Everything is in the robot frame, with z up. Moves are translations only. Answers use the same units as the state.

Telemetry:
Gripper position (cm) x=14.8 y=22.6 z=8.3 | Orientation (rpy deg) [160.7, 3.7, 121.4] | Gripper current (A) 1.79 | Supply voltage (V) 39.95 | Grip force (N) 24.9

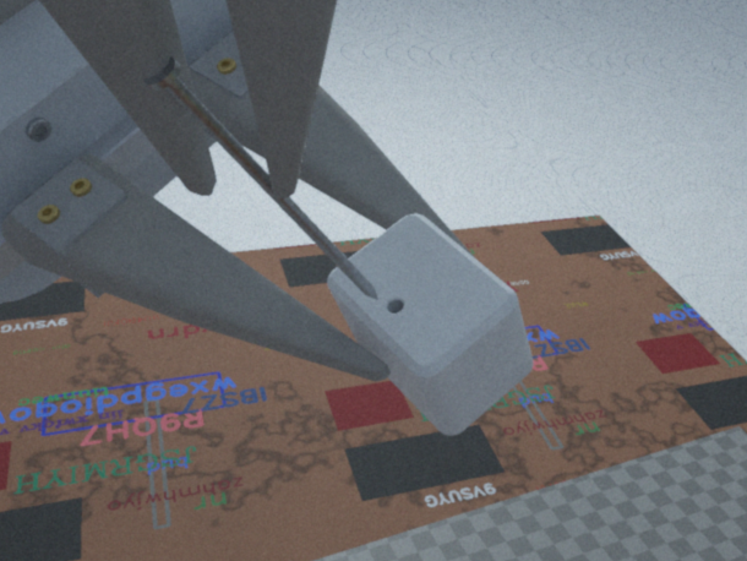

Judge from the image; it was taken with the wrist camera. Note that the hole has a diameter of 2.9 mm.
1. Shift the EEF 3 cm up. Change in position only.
x=0.0 y=0.0 z=3.0
